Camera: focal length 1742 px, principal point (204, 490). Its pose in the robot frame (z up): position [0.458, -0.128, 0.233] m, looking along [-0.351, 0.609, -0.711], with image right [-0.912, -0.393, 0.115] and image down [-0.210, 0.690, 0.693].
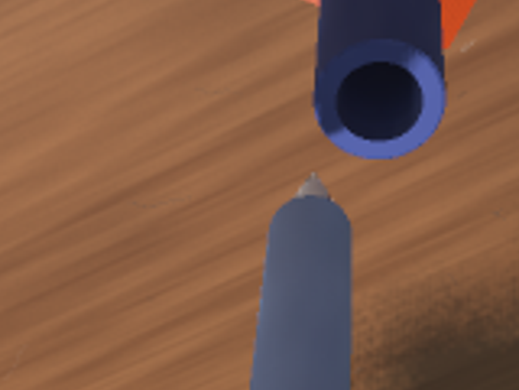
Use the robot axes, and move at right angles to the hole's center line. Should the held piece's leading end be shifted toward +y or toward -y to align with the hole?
-y
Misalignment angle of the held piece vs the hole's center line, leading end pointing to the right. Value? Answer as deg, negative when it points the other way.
0
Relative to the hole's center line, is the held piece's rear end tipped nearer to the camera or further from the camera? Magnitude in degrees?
Nearer, 9°
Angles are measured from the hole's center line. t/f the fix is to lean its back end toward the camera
false
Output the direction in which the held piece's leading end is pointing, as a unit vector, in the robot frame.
[-0.27, 0.15, -0.95]
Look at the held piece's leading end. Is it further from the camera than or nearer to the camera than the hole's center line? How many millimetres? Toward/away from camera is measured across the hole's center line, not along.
Further, 5.7 mm
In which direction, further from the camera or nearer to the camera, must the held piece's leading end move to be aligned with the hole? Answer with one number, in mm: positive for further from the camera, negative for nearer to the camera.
-5.7
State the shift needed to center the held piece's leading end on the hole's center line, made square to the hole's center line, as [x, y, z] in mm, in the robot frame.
[-4.7, -8.4, 1.0]
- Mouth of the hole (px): (379, 102)
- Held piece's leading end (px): (314, 176)
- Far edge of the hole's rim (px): (377, 141)
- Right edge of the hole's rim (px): (423, 102)
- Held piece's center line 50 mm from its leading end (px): (302, 349)
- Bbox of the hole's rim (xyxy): [335, 61, 423, 141]
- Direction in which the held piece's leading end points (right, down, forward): [0.08, -0.50, 0.86]
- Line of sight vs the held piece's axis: 20°
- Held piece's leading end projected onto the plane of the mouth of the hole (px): (316, 141)
